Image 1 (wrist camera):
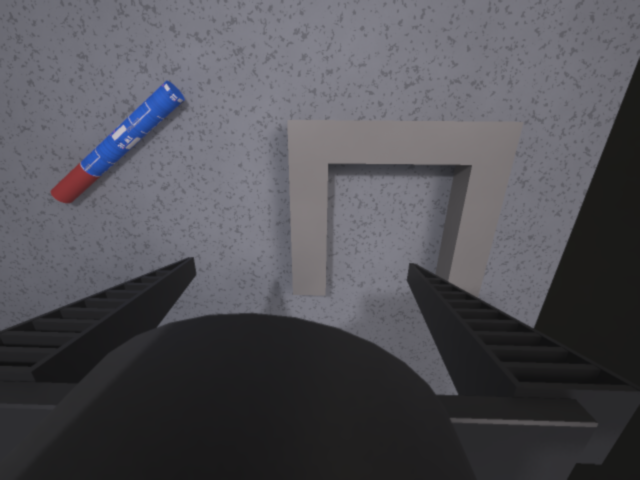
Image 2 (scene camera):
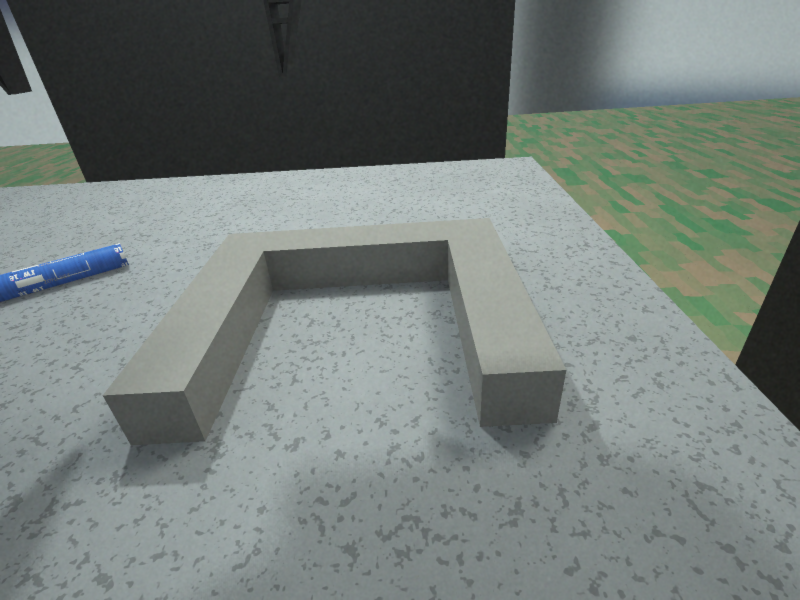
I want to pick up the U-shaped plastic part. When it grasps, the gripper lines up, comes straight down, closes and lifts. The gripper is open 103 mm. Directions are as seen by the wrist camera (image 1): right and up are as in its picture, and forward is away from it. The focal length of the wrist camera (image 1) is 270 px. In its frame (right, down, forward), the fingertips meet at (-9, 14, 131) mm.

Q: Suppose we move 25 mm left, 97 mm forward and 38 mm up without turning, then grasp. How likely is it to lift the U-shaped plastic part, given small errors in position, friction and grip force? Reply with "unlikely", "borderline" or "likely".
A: likely

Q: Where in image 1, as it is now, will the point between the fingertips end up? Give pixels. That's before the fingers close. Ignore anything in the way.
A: (279, 211)

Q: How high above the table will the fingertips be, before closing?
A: 16 mm

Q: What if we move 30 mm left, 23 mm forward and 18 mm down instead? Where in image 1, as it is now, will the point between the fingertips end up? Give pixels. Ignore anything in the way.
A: (251, 296)

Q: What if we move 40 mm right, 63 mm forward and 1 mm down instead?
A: (362, 260)

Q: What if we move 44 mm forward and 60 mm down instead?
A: (305, 354)
